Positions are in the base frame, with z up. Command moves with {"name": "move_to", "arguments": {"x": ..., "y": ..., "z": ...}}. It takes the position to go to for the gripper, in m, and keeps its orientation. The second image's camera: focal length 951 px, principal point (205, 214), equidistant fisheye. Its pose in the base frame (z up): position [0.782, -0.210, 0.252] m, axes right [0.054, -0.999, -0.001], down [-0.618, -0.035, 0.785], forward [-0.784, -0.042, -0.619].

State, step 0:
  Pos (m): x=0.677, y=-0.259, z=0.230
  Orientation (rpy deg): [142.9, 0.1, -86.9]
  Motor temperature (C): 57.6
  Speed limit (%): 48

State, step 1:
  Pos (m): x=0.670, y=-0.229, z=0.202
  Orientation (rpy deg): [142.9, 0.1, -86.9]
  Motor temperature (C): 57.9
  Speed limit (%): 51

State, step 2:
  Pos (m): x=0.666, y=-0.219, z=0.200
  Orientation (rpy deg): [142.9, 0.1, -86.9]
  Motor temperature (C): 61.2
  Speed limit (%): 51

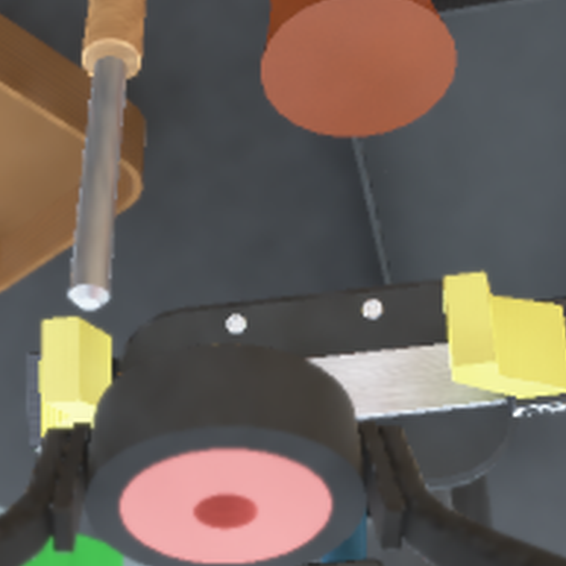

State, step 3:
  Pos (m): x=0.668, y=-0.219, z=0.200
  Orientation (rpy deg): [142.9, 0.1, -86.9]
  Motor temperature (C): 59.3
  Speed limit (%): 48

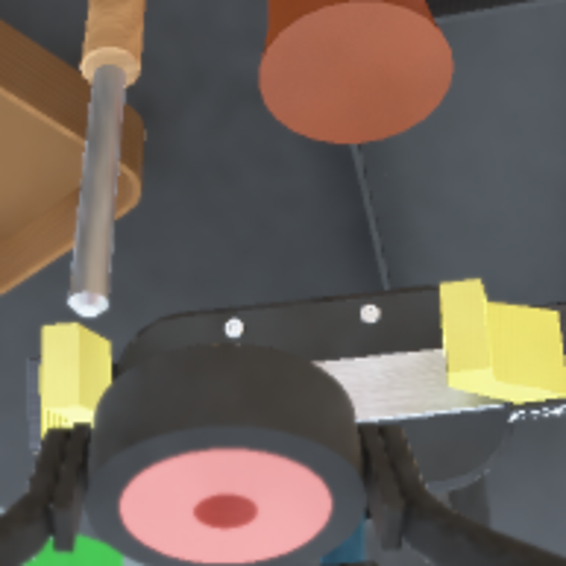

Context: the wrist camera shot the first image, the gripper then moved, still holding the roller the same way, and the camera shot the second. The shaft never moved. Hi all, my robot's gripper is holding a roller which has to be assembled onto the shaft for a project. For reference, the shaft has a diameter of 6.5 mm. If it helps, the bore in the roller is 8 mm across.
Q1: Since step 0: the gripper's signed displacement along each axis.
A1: x=-0.009, y=0.040, z=-0.030
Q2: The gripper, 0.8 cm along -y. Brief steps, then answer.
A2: Now at x=0.668, y=-0.219, z=0.200
Move by x=0.000, y=-0.008, z=0.000
x: 0.668 + 0.000 = 0.668
y: -0.219 - 0.008 = -0.227
z: 0.200 + 0.000 = 0.200
=> {"name": "move_to", "arguments": {"x": 0.668, "y": -0.227, "z": 0.200}}
